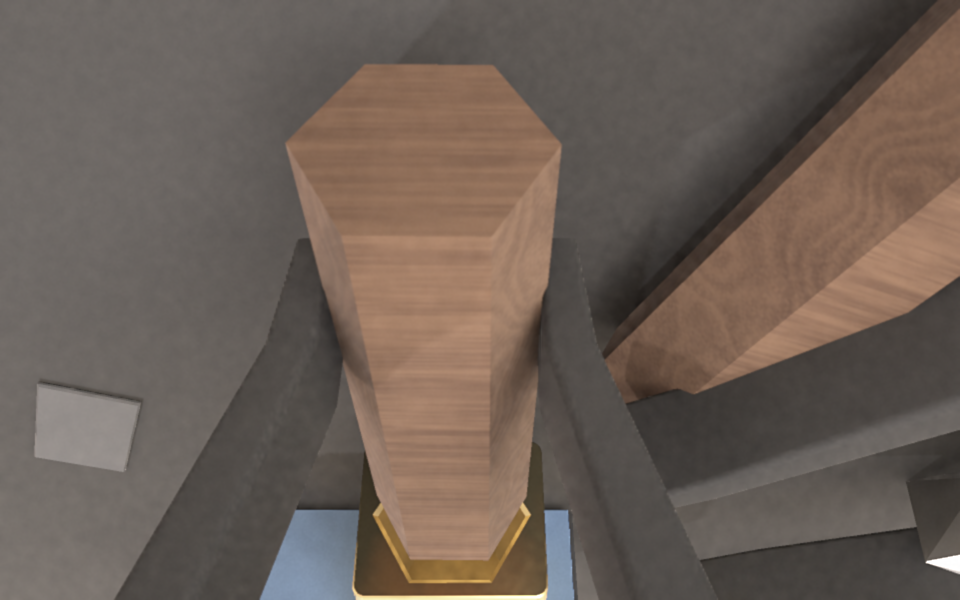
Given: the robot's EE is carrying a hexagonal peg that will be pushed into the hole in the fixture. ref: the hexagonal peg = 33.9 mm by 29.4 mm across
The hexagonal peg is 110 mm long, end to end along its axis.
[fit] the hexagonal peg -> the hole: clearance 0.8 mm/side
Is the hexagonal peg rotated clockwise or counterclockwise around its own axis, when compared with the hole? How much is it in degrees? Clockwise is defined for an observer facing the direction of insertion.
1 degree clockwise
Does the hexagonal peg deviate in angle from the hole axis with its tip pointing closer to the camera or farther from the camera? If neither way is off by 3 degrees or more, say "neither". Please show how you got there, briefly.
Tip at [451, 495]
50 mm back along its center line: [442, 387]
If it were straight, that would be at [444, 378]
The difference has a component of 8.2 px closer to the camera
At about 4.72 px/mm, that's 8.2 / 4.72 = 1.7 mm
Its tail end leans asin(1.7 / 50) = 2° that way, so its tip points farther from the camera
Answer: neither
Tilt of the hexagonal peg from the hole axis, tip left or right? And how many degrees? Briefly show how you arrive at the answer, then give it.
Tip at [451, 495]
50 mm back along its center line: [442, 387]
If it were straight, that would be at [444, 378]
The difference has a component of 2.2 px left
At about 5.54 px/mm, that's 2.2 / 5.54 = 0.4 mm
Its tail end leans asin(0.4 / 50) = 0° that way
Answer: 0 degrees
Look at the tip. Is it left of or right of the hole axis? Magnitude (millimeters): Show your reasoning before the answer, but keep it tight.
Tip at [451, 495], hole at [451, 514]
Gap along the axis ≈ 13.8 mm
Pushed straight in, it lands at [453, 520]
Its miss has a component of 1.0 px right
Scale that way ≈ 4.16 px/mm
Offset = 1.0 / 4.16 = 0.2 mm
Answer: 0.2 mm right
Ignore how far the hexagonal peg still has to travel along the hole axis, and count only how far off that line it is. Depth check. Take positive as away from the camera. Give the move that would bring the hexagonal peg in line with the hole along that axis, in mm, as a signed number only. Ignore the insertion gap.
+1.4
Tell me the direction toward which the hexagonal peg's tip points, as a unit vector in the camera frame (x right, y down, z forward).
[0.00, 0.58, 0.82]
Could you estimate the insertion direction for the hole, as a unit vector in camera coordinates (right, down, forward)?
[0.00, 0.61, 0.80]
